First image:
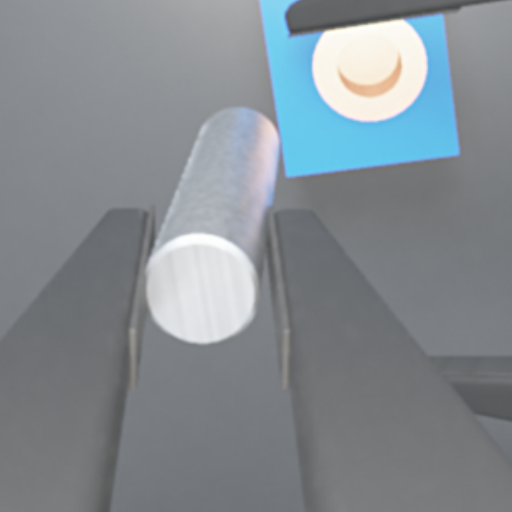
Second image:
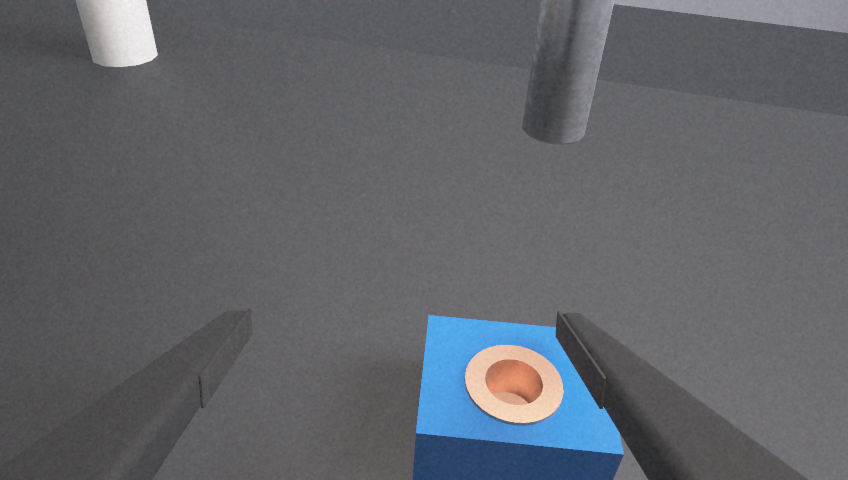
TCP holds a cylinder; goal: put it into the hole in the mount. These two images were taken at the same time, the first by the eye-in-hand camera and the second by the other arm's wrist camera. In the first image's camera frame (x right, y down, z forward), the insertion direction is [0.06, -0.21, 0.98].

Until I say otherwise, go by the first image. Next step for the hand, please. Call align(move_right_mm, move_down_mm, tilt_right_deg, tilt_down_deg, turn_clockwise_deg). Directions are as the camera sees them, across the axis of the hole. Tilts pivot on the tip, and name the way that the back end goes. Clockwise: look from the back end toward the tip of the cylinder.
align(28.9, -2.4, 1, -1, 0)
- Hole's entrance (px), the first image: [369, 66]
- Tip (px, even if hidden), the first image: [238, 145]
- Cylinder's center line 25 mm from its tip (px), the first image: [227, 187]
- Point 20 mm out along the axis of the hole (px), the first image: [374, 84]
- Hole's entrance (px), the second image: [513, 381]
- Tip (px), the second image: [552, 131]
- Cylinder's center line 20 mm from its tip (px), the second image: [566, 55]
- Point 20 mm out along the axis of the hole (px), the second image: [524, 331]
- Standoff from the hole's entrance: 64.6 mm
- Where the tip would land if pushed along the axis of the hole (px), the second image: [516, 312]
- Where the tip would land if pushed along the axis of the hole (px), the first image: [255, 74]
